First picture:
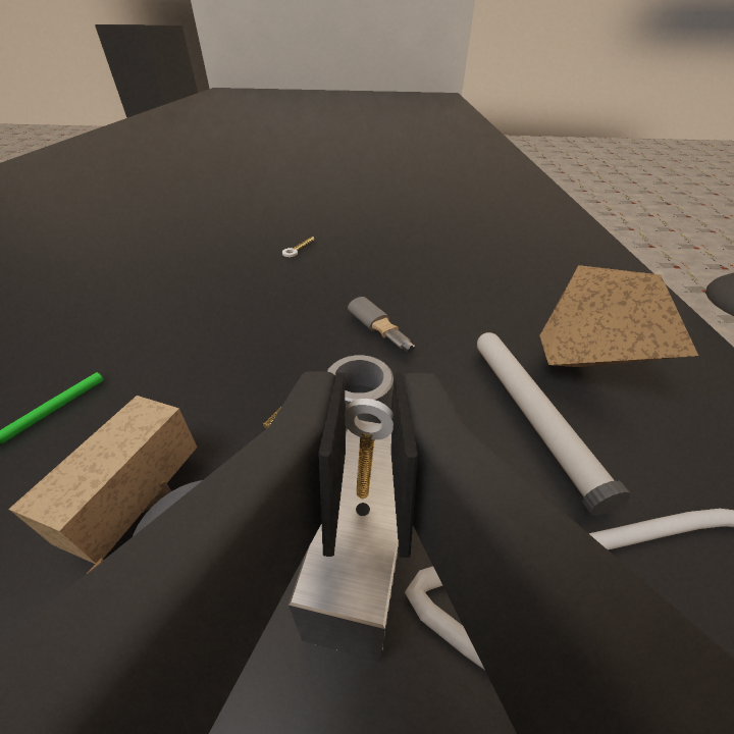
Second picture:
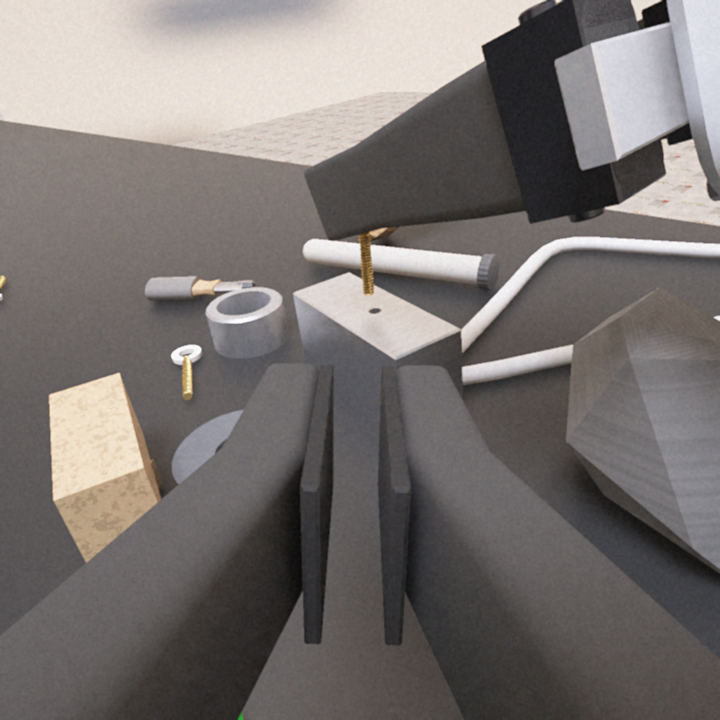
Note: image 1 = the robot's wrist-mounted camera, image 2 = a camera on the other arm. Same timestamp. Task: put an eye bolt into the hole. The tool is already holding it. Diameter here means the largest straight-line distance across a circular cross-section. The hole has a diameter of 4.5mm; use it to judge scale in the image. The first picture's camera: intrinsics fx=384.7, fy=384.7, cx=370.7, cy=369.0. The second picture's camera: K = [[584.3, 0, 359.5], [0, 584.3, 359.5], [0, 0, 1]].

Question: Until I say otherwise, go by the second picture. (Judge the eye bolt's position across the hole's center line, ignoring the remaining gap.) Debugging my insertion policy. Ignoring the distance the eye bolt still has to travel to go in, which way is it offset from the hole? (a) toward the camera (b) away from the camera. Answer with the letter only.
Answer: b
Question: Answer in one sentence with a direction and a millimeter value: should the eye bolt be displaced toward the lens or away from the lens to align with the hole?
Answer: It should be displaced 1 mm toward the lens.
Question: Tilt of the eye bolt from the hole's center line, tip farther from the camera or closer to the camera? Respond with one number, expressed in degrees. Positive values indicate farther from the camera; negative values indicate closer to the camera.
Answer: -2
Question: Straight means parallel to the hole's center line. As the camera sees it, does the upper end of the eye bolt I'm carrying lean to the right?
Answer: Yes
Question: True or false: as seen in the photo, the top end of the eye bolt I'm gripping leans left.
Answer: False
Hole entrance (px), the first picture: [362, 509]
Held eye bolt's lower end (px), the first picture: [362, 493]
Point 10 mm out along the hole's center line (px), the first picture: [362, 492]
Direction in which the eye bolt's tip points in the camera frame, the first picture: [-0.06, 0.75, 0.66]
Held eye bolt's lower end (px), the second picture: [368, 293]
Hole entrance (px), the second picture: [374, 310]
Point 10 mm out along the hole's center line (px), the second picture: [371, 284]
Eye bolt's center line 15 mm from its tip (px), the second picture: [365, 251]
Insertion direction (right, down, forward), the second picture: [0.11, 0.85, 0.52]
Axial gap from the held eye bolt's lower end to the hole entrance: 6 mm
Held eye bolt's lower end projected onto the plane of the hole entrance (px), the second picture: [370, 309]
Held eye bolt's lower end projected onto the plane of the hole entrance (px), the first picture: [362, 503]
